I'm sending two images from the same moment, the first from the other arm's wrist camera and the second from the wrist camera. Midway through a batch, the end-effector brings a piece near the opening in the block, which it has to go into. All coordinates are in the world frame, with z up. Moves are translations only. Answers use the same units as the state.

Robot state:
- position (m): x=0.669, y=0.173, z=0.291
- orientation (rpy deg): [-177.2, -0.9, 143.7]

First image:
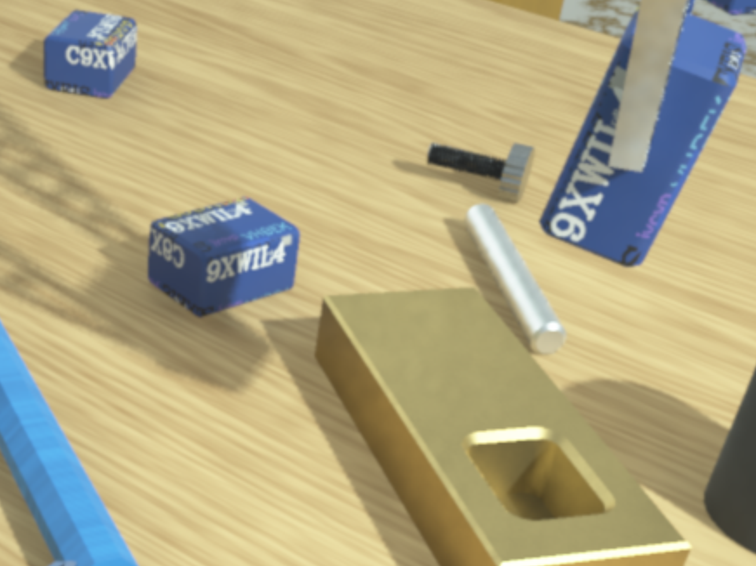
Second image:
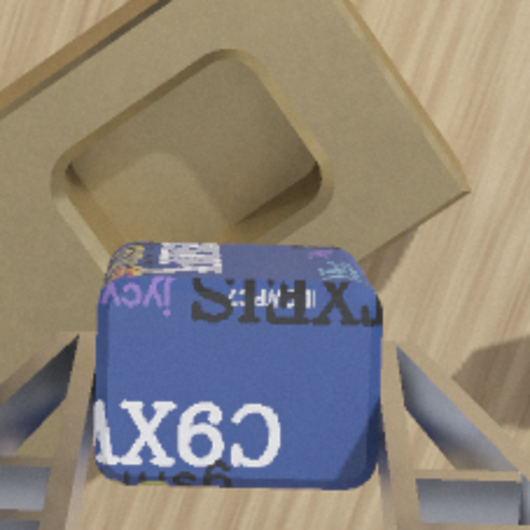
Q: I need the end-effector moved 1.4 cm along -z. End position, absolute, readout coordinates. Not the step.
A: x=0.669, y=0.173, z=0.277

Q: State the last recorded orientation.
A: [-177.2, -0.9, 143.7]

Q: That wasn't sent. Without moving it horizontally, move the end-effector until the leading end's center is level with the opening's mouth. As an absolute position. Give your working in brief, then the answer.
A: Now at x=0.669, y=0.173, z=0.291
Move by x=0.000, y=0.000, z=-0.046
x: 0.669 + 0.000 = 0.669
y: 0.173 + 0.000 = 0.173
z: 0.291 - 0.046 = 0.245
Answer: x=0.669, y=0.173, z=0.245
